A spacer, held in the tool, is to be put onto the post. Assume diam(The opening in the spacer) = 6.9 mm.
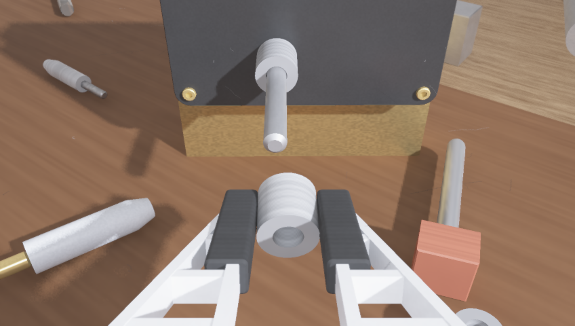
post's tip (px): (275, 145)
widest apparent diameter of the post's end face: 15 px
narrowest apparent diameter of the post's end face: 12 px
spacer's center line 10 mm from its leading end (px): (287, 224)
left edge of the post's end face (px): (267, 145)
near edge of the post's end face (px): (275, 139)
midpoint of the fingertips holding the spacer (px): (287, 202)
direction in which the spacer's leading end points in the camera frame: [-0.02, -0.64, 0.76]
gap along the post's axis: 17.1 mm
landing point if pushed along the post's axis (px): (286, 150)
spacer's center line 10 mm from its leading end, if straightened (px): (287, 223)
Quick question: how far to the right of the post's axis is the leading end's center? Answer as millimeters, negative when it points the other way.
3.0
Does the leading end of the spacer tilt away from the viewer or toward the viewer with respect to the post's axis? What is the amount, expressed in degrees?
toward, 1.9°
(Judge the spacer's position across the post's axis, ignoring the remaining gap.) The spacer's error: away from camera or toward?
Away from the camera.
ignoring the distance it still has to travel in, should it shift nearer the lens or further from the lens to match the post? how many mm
nearer the lens, 1.6 mm
